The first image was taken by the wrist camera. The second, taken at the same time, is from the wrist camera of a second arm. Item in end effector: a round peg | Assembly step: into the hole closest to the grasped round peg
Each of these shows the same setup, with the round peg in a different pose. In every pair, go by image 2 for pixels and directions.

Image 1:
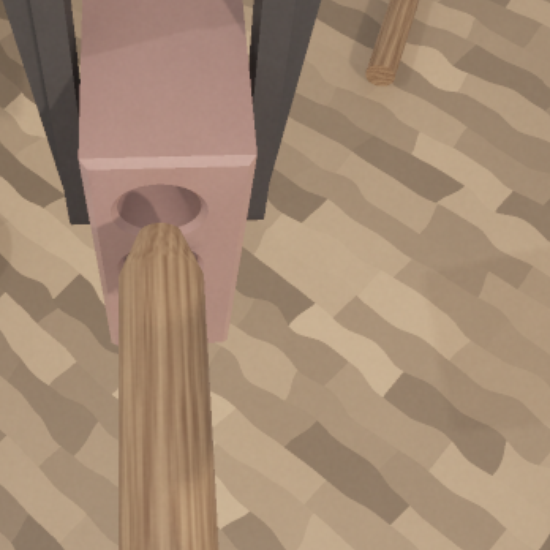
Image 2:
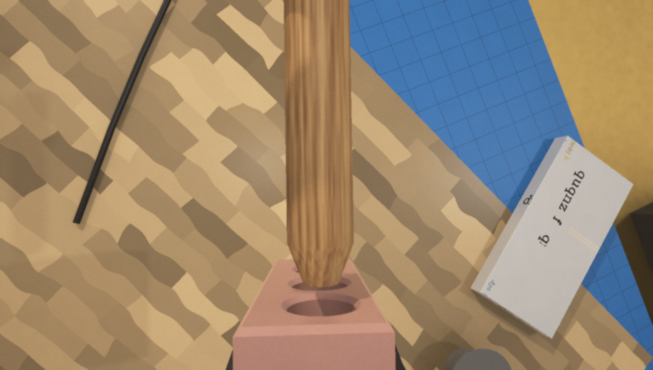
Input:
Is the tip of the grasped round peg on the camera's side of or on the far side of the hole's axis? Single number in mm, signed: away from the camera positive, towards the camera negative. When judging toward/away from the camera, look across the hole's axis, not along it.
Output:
0.0
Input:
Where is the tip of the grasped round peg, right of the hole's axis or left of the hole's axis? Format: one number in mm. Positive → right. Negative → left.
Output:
0.0
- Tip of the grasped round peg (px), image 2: x=321, y=282
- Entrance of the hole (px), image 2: x=321, y=303
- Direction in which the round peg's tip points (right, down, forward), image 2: [0.02, 1.00, -0.03]
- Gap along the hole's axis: 4.4 mm

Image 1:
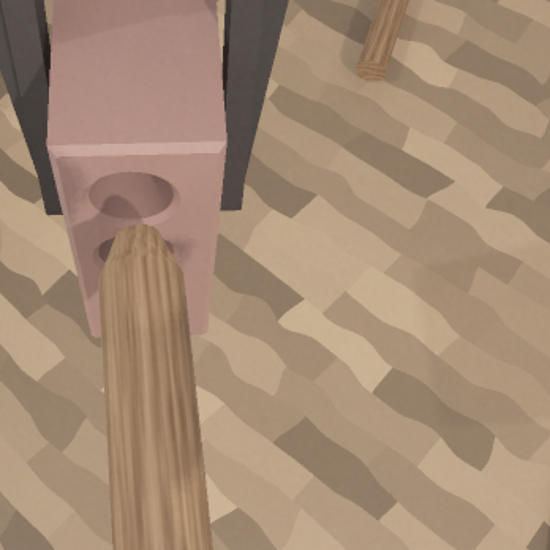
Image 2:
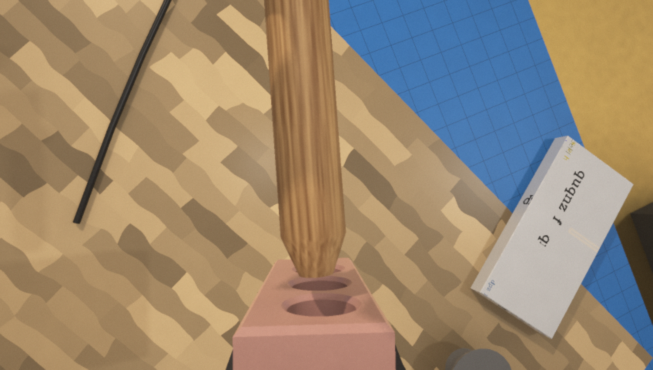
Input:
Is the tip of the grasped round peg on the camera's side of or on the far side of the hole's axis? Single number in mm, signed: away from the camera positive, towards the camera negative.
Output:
+1.7
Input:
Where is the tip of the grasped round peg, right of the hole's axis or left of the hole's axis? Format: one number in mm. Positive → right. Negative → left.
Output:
-1.0
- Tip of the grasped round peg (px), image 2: x=316, y=273
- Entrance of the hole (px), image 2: x=321, y=303
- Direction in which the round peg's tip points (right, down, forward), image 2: [0.07, 1.00, -0.03]
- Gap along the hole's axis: 5.9 mm

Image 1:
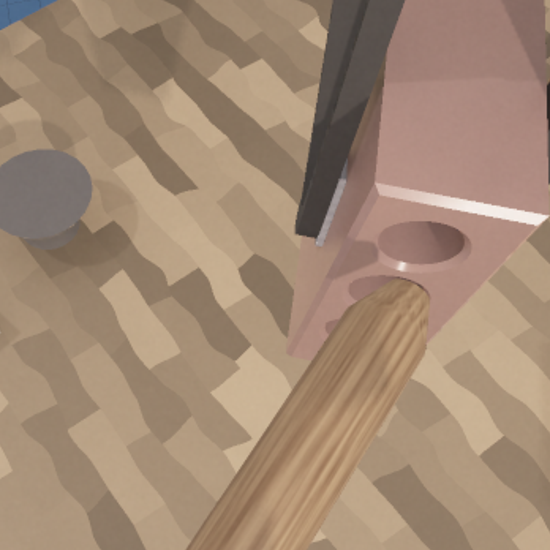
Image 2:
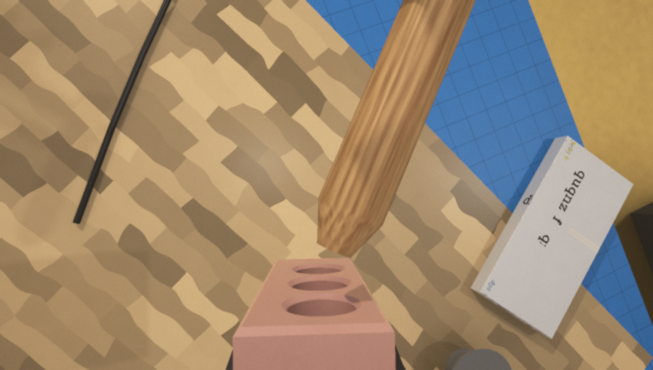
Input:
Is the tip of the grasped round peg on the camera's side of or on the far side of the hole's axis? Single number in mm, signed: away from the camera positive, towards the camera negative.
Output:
-3.5
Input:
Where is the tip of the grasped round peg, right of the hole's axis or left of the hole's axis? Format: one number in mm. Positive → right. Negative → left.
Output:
+2.8
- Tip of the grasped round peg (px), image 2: x=333, y=250
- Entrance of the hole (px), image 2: x=321, y=303
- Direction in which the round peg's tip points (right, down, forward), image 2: [-0.39, 0.92, -0.07]
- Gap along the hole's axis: 11.8 mm

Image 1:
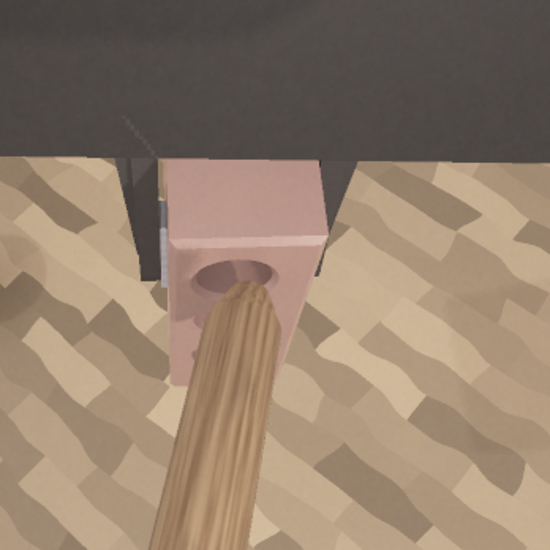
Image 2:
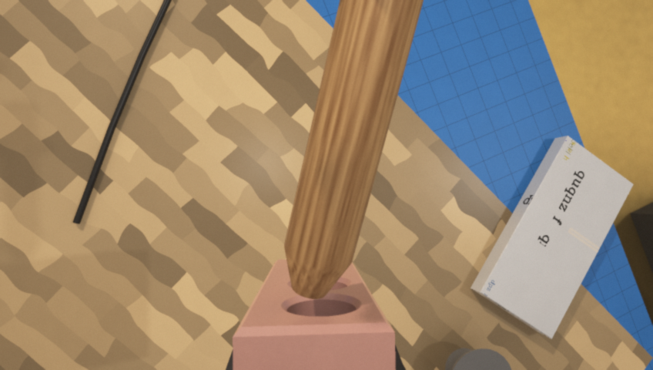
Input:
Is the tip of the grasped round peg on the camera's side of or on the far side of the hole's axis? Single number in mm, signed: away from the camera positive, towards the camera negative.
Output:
-1.0
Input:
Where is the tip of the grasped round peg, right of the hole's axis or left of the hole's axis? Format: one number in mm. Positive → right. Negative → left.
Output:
-2.6
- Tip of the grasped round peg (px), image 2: x=309, y=289
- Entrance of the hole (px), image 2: x=321, y=303
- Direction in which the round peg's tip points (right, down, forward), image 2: [-0.23, 0.95, 0.21]
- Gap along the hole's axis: 3.4 mm

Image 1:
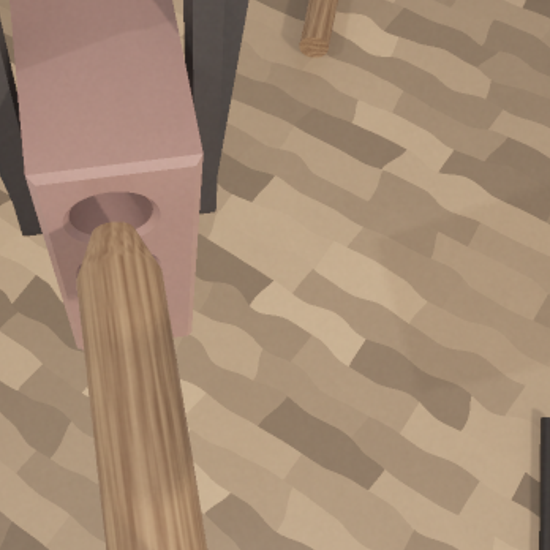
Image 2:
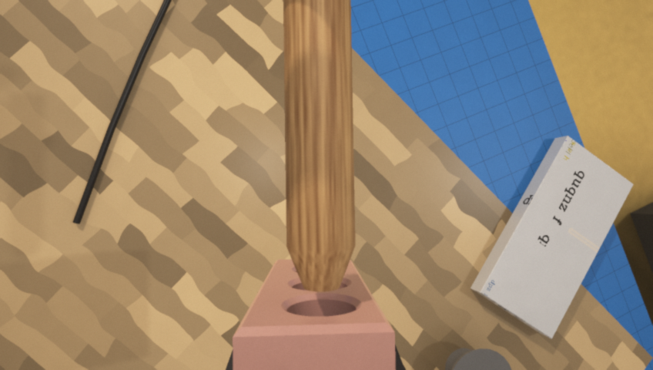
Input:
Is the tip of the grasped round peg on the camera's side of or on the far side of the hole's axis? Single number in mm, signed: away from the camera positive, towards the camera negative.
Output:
-2.0
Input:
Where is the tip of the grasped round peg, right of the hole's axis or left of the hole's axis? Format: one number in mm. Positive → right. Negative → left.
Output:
+0.1
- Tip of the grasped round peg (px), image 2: x=321, y=287
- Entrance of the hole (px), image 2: x=321, y=303
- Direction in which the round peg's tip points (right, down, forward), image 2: [0.02, 1.00, -0.03]
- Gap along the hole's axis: 4.0 mm

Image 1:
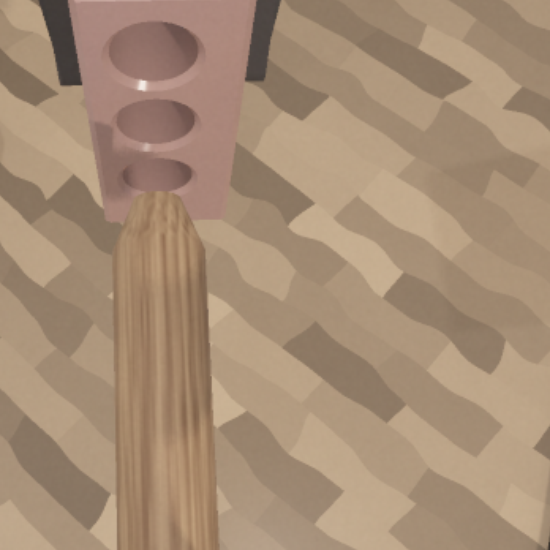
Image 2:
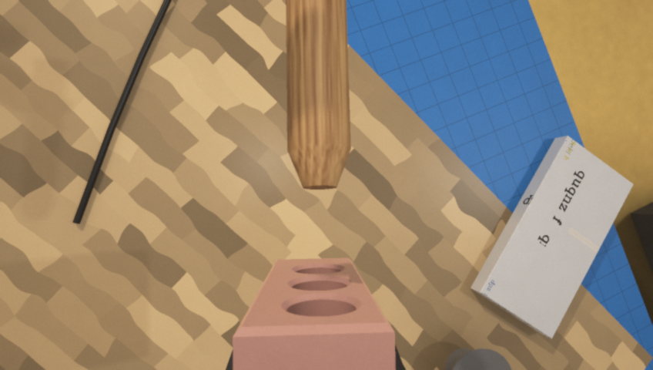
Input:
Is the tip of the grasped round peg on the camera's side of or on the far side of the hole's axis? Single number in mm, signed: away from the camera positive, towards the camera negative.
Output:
+2.7
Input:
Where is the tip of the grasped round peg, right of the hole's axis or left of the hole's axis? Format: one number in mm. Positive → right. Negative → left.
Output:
+0.1
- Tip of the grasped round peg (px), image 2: x=319, y=187
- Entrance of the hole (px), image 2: x=321, y=303
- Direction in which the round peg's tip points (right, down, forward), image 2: [0.02, 0.99, -0.13]
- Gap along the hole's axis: 24.7 mm
